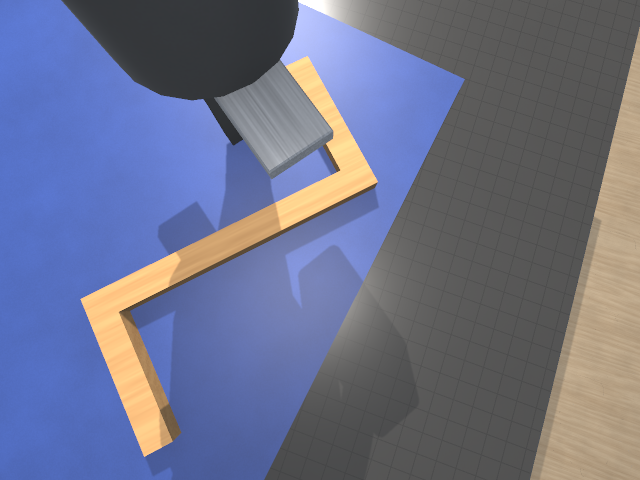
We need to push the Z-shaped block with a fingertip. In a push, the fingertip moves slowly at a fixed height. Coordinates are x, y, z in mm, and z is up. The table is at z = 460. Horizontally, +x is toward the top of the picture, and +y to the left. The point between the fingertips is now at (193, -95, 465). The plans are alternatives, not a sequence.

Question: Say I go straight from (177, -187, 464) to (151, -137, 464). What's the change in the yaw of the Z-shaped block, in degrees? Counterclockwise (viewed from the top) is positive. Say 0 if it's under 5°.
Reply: 0

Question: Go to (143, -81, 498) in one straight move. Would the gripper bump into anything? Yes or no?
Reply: No
